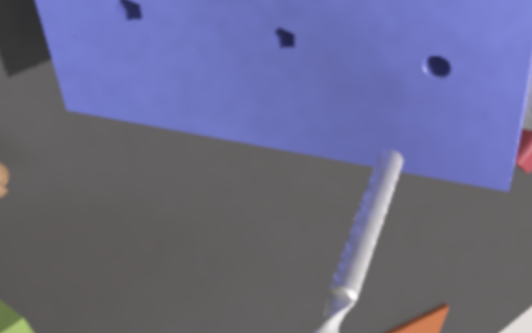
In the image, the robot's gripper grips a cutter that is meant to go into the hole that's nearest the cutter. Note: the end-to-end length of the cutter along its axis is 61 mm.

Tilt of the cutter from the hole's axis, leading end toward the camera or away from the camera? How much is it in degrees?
2.1 degrees away

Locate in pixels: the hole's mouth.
(437, 67)

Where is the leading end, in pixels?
(391, 157)

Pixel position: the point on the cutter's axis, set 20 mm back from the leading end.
(356, 255)

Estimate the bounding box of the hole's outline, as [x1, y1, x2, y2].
[424, 56, 449, 77]

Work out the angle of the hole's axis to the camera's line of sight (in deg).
39.0

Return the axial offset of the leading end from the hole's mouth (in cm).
2.33

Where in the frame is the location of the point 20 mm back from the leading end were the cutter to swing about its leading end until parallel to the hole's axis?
(356, 258)
